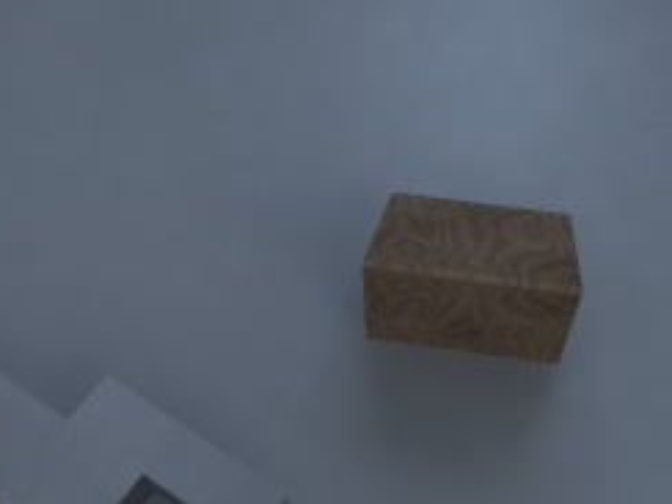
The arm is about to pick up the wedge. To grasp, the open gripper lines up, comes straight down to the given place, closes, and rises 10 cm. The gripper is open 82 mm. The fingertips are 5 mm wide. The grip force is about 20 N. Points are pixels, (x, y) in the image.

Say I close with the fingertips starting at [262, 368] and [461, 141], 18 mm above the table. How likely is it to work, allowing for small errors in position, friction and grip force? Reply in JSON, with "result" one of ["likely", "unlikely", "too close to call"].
{"result": "unlikely"}
